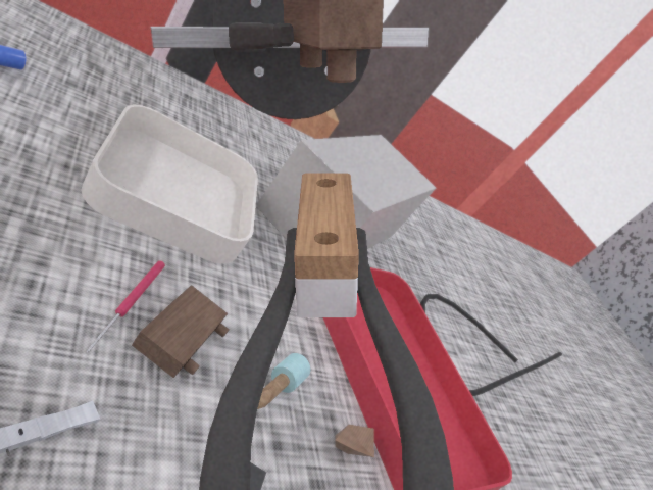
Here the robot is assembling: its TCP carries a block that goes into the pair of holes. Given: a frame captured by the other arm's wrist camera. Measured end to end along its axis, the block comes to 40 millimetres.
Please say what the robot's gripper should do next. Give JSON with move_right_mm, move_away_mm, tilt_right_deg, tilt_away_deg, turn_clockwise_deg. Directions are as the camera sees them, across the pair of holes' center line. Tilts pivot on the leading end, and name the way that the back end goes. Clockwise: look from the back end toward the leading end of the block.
{"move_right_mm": 0.6, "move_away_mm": 8.2, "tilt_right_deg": 0, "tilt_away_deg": -7, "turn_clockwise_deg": 12}
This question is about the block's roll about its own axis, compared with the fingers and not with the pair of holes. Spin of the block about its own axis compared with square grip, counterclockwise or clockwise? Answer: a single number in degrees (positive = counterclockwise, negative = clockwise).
+5
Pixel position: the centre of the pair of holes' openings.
[326, 207]
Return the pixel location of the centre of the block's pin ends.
[324, 73]
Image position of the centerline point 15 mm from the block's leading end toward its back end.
[324, 14]
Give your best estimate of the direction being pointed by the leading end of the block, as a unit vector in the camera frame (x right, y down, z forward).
[0.00, 0.91, 0.41]
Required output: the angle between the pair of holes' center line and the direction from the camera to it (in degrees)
62°
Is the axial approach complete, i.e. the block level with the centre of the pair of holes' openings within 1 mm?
No
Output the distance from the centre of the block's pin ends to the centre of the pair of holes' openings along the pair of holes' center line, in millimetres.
46.6 mm
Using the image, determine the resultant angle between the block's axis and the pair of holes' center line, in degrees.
7°
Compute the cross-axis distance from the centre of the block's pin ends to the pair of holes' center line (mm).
8.2 mm
